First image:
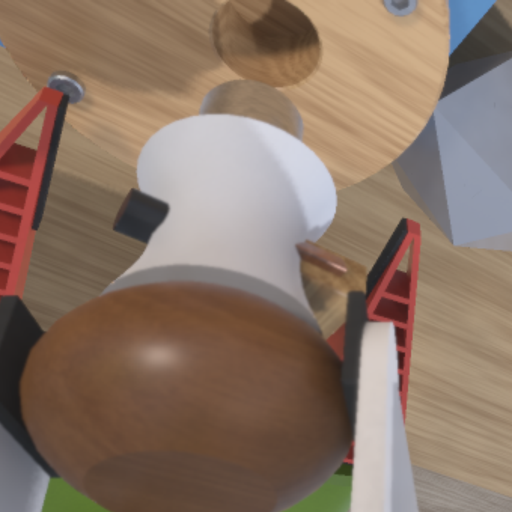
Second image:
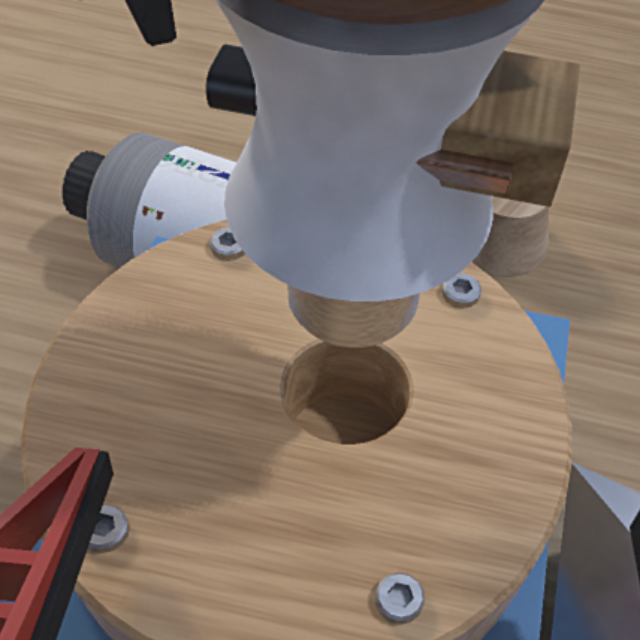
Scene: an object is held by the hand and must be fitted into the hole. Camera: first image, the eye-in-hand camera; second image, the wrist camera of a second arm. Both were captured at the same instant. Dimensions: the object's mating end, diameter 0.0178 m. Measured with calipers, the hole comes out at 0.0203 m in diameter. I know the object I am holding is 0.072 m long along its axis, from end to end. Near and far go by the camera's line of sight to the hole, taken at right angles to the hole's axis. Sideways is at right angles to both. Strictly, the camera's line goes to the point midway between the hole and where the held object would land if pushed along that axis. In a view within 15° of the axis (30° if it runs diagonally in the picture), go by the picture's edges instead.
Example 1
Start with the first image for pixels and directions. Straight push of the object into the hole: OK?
Yes. It's lined up and straight, so slide it straight in.
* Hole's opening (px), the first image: (266,44)
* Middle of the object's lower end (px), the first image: (253,120)
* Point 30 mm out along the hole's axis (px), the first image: (247,149)
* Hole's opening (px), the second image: (347,387)
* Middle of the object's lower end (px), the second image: (353,297)
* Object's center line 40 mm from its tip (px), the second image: (370,28)
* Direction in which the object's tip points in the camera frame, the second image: [-0.05, 0.56, 0.83]
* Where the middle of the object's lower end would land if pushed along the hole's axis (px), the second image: (347,387)
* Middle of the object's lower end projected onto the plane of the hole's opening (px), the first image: (267,44)
